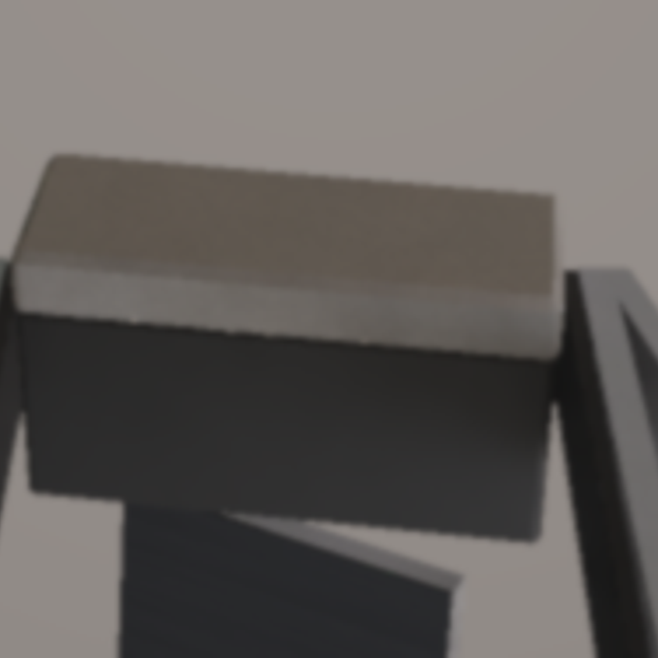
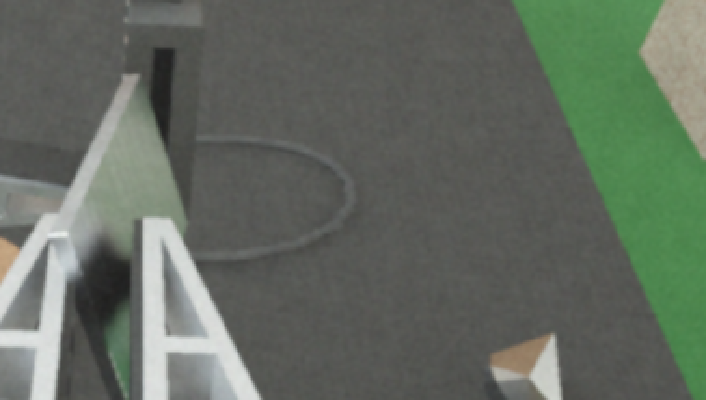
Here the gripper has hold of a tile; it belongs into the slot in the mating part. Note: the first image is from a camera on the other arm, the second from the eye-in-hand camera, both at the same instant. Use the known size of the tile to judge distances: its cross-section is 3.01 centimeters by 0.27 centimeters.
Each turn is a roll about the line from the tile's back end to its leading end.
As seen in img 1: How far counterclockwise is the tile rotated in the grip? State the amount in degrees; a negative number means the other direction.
-19
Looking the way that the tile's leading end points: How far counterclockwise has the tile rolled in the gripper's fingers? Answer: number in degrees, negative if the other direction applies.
+19
